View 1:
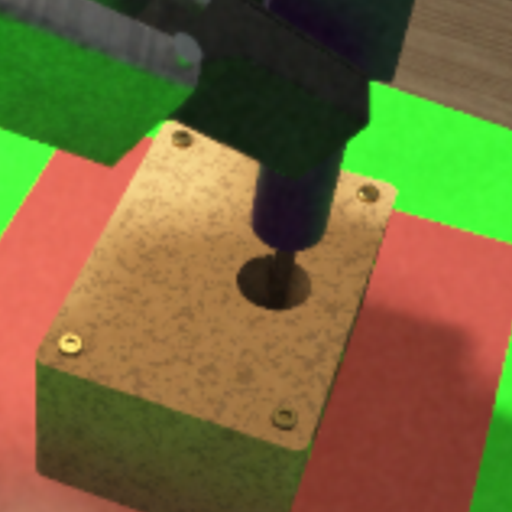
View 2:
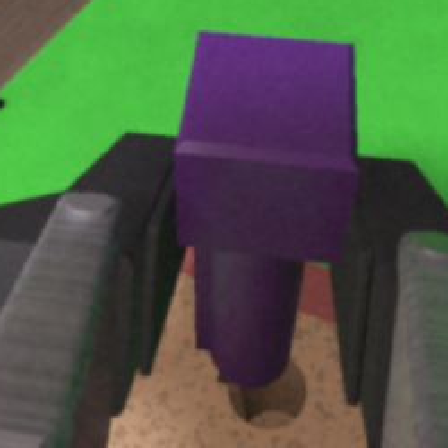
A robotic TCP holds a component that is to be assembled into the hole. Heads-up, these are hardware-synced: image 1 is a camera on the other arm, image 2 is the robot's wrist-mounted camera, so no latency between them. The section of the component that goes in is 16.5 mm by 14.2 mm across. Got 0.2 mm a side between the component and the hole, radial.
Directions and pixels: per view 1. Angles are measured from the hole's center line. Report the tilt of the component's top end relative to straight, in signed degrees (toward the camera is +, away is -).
+7°
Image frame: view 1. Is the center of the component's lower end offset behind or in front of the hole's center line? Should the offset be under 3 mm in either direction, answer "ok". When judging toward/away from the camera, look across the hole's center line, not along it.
ok
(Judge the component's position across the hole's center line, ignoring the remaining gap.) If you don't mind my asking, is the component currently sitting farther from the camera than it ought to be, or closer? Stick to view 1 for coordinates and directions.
farther
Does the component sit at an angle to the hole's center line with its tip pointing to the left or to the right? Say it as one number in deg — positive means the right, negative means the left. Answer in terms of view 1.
1
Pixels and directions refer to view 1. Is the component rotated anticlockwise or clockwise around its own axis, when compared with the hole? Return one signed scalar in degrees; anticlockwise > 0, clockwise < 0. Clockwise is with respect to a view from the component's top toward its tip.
15
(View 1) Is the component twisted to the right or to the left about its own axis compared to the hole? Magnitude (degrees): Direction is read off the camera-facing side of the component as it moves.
right, 15°
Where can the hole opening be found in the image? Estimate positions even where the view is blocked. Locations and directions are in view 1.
(274, 282)
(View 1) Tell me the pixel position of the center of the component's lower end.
(287, 224)
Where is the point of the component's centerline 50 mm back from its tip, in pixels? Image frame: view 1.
(329, 16)
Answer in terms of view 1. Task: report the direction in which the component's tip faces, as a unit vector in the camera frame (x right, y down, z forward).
[0.01, 0.54, 0.84]
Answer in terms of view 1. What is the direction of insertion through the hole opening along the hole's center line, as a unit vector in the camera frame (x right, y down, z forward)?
[-0.04, 0.63, 0.77]
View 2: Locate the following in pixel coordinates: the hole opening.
(267, 388)
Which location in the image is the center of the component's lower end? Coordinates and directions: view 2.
(249, 348)
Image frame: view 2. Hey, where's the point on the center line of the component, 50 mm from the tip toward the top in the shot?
(263, 175)
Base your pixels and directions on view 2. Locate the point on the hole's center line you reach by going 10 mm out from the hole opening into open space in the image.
(263, 362)
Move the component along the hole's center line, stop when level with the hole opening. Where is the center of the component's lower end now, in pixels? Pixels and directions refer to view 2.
(255, 384)
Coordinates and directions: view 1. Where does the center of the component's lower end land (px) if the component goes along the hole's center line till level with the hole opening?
(276, 274)
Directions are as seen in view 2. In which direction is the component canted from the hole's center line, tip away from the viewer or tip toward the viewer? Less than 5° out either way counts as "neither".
neither
